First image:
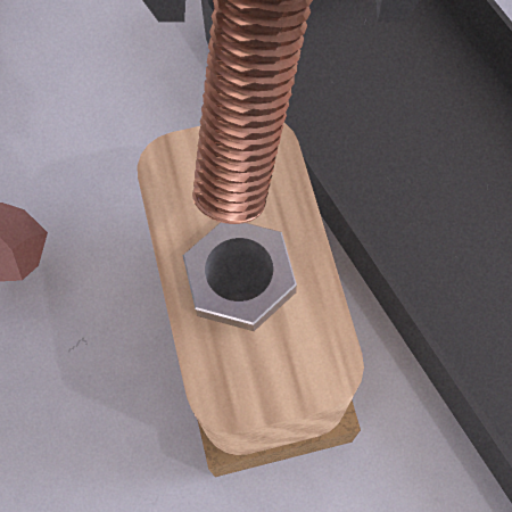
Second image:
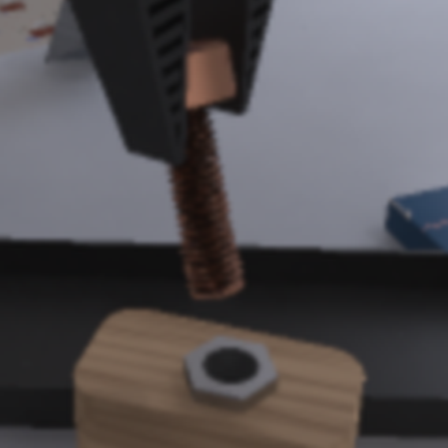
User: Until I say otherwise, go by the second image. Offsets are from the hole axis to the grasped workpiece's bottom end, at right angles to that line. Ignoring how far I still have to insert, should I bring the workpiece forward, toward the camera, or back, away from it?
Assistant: I should bring it forward.

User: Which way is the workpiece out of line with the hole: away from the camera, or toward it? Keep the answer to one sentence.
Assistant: It is out of line away from the camera.

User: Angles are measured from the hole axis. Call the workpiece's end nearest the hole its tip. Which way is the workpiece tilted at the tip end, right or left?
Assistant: Right

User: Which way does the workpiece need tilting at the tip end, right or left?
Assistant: Left

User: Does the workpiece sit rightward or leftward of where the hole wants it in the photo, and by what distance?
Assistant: Leftward, 4.9 mm

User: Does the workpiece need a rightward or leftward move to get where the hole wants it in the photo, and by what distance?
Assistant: Rightward, 4.9 mm

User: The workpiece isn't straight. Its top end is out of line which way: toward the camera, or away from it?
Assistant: away

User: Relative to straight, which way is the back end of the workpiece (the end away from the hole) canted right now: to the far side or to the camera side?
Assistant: Far side

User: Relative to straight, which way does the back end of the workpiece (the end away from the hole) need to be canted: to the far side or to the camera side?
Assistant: Camera side
